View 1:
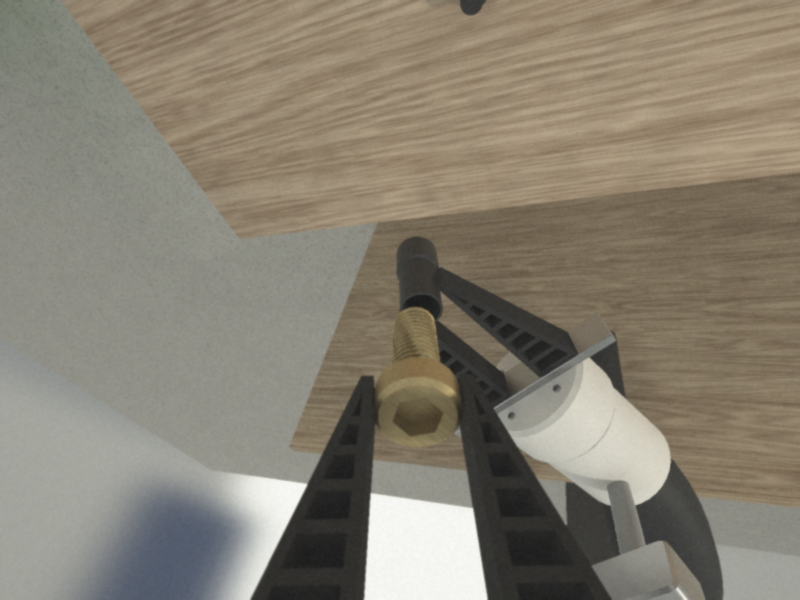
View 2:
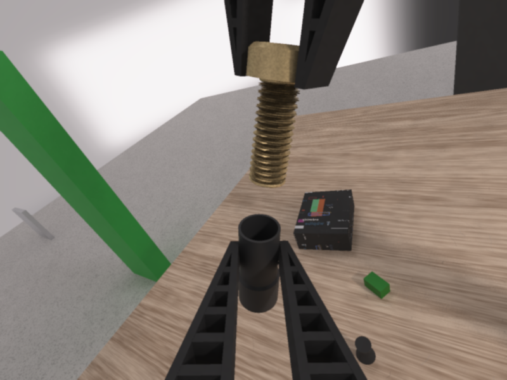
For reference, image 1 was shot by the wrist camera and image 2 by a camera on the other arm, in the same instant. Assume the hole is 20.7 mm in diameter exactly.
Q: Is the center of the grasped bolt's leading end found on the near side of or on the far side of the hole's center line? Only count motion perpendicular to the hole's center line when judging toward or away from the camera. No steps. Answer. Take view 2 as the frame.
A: far side

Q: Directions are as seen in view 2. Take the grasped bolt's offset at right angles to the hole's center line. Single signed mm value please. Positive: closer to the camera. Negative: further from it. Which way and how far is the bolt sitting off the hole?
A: -10

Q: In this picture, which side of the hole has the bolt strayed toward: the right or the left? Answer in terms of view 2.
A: It has strayed toward the right.

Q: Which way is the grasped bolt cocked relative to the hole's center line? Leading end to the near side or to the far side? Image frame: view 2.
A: near side

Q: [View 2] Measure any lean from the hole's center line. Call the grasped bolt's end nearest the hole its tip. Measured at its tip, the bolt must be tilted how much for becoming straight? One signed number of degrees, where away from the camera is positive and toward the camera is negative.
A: +8°

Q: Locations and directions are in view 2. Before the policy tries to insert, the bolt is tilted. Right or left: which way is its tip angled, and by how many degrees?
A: Left, 5 degrees

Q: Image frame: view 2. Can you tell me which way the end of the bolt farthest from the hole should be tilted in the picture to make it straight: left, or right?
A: Left
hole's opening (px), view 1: (421, 310)
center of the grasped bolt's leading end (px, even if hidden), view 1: (414, 324)
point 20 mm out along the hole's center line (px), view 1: (423, 334)
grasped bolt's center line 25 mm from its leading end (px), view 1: (415, 353)
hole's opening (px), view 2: (259, 227)
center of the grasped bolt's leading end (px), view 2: (266, 180)
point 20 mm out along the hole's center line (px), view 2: (259, 197)
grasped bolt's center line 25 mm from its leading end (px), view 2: (273, 134)
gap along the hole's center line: 24 mm
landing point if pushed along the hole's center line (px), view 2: (265, 215)
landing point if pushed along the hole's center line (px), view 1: (413, 295)

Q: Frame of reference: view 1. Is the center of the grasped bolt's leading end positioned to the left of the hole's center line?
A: yes

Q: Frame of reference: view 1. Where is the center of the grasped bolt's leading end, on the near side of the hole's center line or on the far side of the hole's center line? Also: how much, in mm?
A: near side, 10 mm

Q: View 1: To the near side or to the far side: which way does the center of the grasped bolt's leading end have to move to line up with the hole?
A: far side
